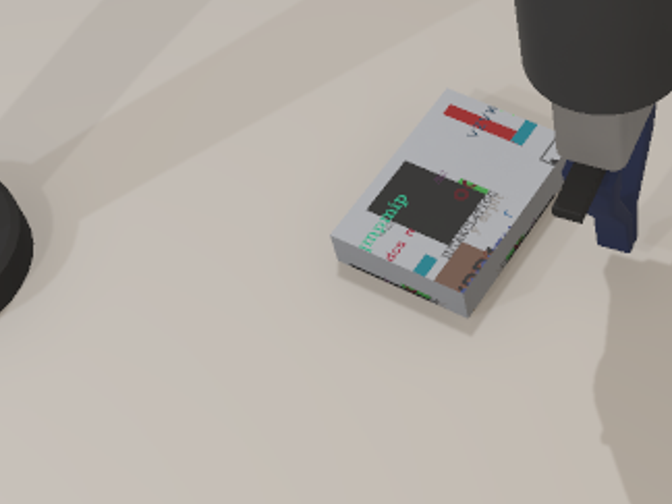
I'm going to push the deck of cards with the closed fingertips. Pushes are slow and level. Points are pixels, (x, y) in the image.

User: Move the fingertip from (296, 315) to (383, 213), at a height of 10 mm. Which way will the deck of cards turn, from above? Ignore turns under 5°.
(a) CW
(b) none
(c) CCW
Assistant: a
